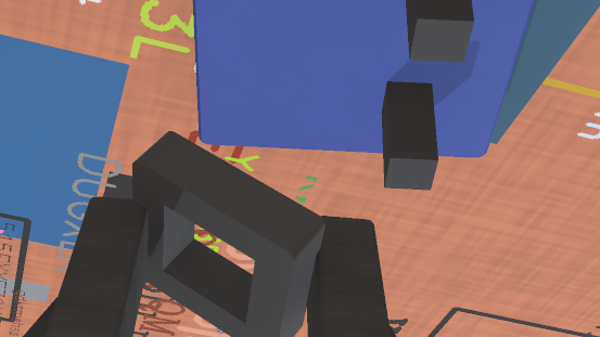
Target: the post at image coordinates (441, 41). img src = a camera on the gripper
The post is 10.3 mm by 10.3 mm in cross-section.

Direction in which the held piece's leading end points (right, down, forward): [0.58, -0.59, 0.56]
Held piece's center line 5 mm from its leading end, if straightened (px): (236, 256)
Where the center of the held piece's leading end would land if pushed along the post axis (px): (251, 58)
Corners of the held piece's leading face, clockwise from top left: (167, 126), (327, 218), (302, 329), (165, 242)
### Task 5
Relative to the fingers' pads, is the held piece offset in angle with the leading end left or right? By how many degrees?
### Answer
32° right
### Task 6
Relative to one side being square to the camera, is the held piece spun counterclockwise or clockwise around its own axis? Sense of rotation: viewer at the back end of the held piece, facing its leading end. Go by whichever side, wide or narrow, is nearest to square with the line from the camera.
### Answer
Counterclockwise
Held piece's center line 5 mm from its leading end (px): (220, 250)
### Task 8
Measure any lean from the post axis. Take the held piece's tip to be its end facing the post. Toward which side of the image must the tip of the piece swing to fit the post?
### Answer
Left
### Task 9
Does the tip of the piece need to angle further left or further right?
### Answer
Further left
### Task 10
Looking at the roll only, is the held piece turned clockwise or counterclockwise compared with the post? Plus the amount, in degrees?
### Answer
3° clockwise
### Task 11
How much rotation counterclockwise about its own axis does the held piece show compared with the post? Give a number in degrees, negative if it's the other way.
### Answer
-3
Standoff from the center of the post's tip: 41.7 mm
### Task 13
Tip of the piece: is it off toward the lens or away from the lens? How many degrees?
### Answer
Away from the lens, 8°
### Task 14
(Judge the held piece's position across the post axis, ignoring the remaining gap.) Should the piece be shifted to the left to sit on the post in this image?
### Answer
No
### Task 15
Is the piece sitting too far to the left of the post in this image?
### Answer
Yes
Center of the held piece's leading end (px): (237, 232)
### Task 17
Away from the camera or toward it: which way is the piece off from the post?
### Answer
away
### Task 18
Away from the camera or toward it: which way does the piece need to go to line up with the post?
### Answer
toward
